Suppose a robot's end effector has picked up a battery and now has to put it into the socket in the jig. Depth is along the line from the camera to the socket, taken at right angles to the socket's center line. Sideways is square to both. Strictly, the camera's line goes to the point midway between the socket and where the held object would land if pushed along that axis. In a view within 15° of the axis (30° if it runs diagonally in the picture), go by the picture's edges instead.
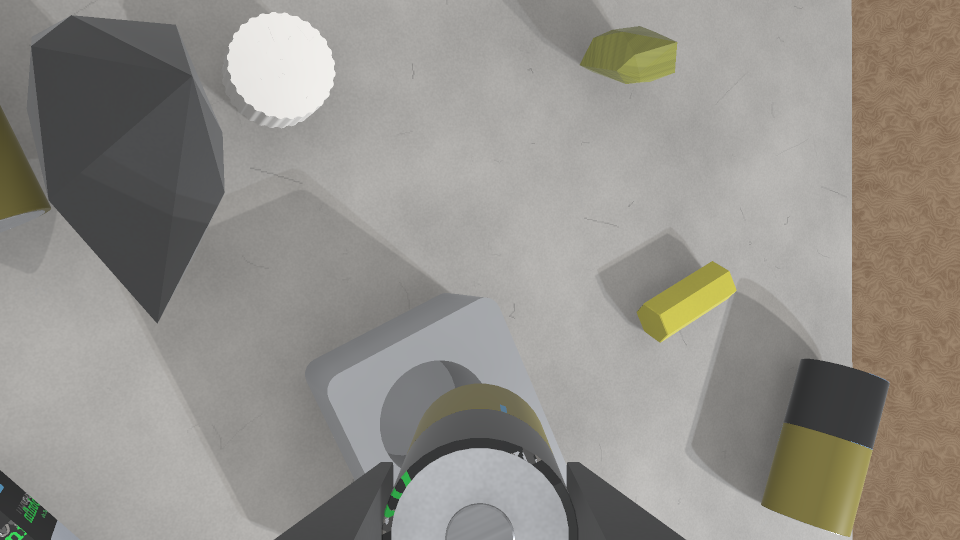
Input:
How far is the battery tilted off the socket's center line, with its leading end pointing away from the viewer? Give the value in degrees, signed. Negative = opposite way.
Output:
20.9
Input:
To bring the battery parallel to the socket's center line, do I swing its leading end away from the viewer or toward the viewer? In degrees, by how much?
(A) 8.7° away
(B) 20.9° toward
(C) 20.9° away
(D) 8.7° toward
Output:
B
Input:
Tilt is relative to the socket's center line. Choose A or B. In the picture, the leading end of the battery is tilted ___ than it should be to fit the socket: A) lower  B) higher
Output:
B
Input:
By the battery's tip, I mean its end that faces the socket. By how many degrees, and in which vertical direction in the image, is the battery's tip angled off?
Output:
11.5° up
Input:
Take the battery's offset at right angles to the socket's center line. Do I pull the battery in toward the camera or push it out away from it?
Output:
Pull it in toward the camera, 0.8 mm.
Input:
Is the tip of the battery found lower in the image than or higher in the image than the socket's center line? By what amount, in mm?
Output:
lower, 1.3 mm
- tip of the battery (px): x=480, y=449
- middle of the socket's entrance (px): x=436, y=419
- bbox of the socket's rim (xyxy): [379, 360, 490, 477]
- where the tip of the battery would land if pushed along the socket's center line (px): x=437, y=424
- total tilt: 23.7°
